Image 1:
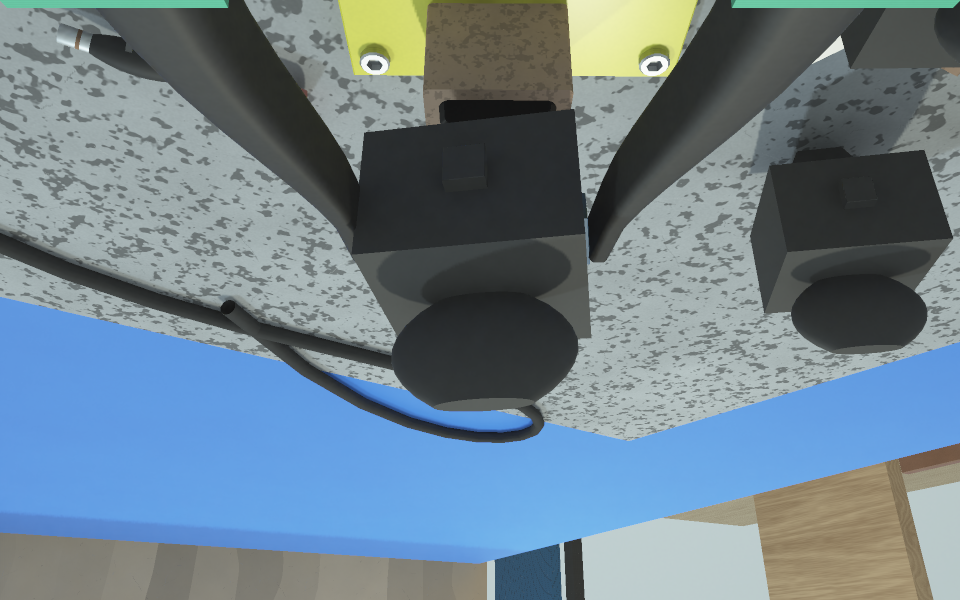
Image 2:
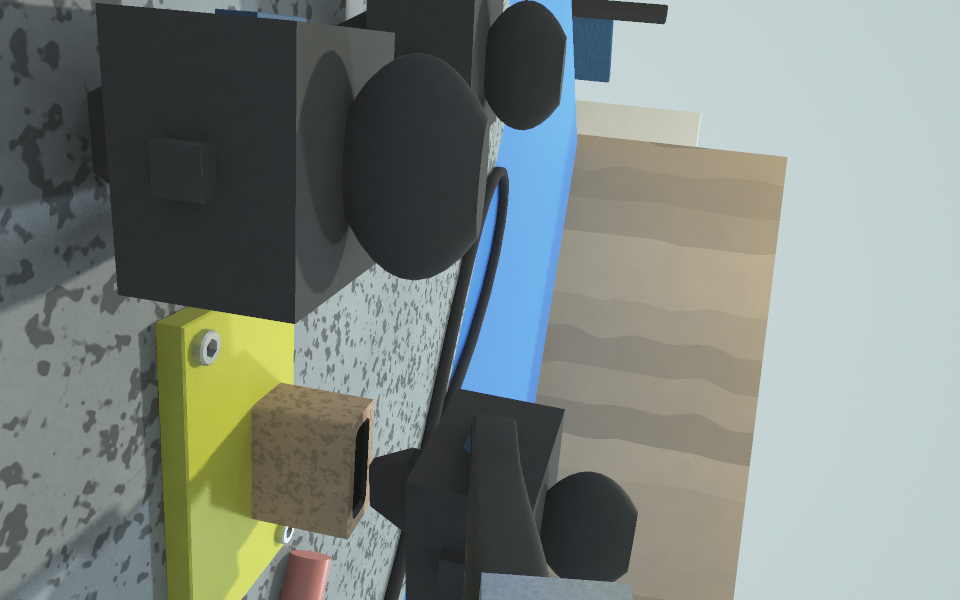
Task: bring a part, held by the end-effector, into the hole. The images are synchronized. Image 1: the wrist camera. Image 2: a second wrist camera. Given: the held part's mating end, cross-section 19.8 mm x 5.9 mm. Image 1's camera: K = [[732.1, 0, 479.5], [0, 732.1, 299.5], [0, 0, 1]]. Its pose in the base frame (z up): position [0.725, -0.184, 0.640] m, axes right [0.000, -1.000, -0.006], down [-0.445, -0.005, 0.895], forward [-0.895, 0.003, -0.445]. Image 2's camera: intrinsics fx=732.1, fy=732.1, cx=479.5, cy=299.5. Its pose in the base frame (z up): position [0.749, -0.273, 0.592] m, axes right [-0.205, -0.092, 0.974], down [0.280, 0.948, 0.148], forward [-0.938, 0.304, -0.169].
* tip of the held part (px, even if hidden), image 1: [482, 126]
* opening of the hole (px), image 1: [497, 115]
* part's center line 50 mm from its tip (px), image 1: [483, 364]
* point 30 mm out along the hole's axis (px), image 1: [498, 249]
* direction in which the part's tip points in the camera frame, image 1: [0.00, -0.87, 0.50]
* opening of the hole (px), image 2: [361, 468]
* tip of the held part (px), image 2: [372, 482]
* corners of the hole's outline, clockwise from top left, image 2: [368, 420], [364, 500], [353, 517], [357, 433]
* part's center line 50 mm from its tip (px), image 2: [599, 534]
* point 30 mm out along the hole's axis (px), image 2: [494, 495]
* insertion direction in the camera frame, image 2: [-0.97, -0.15, 0.17]
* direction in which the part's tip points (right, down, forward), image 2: [-0.96, -0.16, 0.23]
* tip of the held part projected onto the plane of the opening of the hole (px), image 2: [360, 479]
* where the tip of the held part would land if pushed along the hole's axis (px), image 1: [482, 115]
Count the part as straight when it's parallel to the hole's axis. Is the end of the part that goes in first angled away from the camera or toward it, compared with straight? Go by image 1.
away
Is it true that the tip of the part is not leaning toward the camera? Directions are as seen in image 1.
Yes
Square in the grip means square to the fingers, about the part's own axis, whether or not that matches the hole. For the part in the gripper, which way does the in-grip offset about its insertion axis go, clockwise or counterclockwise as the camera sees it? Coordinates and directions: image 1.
counterclockwise
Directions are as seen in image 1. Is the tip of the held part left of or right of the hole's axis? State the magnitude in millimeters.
left, 2.8 mm
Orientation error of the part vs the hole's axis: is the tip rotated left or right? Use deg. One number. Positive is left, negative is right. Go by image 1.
0
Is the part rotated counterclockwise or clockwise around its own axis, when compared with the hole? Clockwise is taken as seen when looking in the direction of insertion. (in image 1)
counterclockwise
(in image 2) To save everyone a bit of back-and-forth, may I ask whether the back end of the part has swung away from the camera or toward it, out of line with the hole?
Toward
